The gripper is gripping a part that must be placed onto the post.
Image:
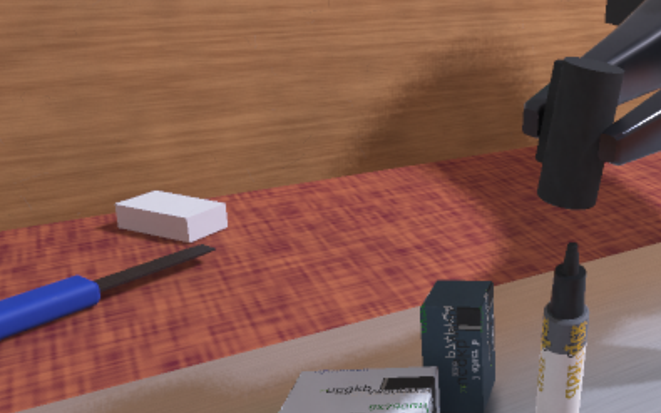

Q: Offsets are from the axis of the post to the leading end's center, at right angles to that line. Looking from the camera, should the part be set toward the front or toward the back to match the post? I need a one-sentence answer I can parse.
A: It should be set toward the back.

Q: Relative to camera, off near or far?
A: Near

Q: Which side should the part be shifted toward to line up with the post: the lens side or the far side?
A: the far side

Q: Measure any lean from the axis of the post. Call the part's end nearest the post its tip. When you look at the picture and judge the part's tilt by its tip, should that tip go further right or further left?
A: The tip should go further right.

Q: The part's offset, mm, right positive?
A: -2.3 mm

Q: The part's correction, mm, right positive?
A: 2.3 mm

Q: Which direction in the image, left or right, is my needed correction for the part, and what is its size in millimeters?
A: Right, 2.3 mm

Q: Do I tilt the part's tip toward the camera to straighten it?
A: No.

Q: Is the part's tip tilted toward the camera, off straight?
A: Yes.

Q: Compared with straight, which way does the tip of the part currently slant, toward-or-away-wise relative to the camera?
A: Toward the camera
